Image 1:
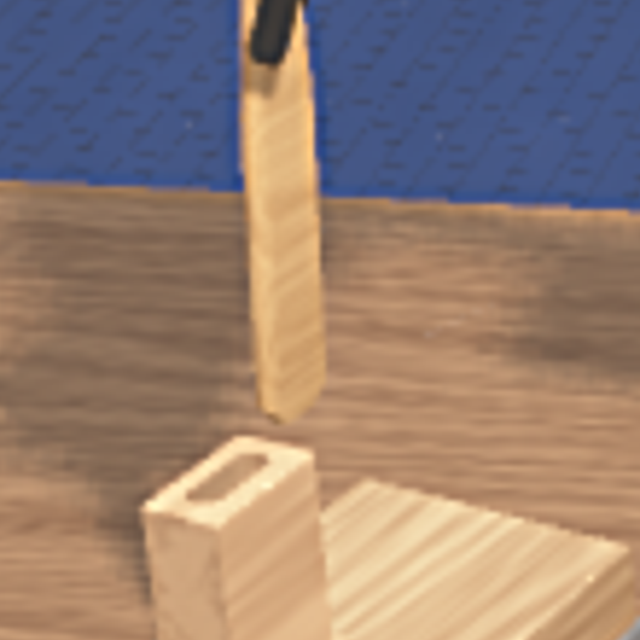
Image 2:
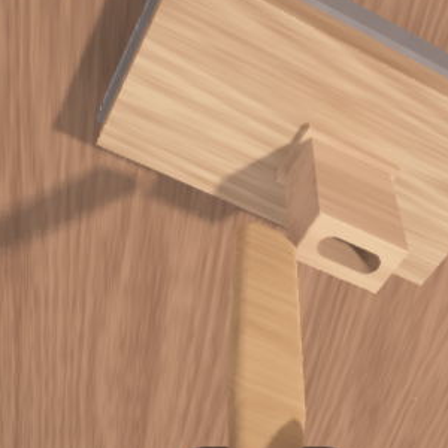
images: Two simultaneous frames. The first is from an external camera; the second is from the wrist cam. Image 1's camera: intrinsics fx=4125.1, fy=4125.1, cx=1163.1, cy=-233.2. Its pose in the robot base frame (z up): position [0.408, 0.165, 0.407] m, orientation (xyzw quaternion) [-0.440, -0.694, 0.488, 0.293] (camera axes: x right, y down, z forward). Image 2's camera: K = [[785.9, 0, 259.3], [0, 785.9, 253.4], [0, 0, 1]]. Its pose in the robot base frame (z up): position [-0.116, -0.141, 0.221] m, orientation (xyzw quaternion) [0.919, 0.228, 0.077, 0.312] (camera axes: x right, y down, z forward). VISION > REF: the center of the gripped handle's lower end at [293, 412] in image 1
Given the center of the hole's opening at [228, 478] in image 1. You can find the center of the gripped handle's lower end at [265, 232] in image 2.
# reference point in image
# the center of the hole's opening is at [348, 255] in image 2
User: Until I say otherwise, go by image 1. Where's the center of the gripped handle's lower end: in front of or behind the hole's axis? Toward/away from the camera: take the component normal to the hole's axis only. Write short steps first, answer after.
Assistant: Image 1: leading end at [293, 412], hole at [228, 478]
Image 2: leading end at [265, 232], hole at [348, 255]
Let g be the gap along the axis, d the offset away from image 1's camera, and s the offset to the right in image 1
s ≈ 11.4 mm
In image 1 it looks 9.0 mm out along the axis: 0.87 g + 0.49 d = 9.0
In image 2 it looks -18.5 mm across the axis (right is positive): -1.0 d - 0.04 s = -18.5
Solving: g = 0.2 mm, d = 18.0 mm
=> Behind
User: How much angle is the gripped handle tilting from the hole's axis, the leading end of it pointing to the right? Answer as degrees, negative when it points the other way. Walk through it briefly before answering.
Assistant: Leading end at [293, 412]
50 mm back along its center line: [278, 138]
If it were straight, that would be at [262, 139]
The difference has a component of 15.3 px to the right
At about 6.37 px/mm, that's 15.3 / 6.37 = 2.4 mm
Its tail end leans asin(2.4 / 50) = 3° that way, so its leading end points to the left
=> -3
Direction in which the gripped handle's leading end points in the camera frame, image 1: [-0.02, 0.94, 0.35]
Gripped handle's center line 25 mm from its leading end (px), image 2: [265, 298]
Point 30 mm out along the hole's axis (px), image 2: [361, 342]
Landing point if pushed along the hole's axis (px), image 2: [265, 231]
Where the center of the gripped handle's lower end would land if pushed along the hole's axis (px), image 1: [293, 414]
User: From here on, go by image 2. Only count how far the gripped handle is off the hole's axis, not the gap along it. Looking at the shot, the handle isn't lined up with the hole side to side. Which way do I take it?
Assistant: Right
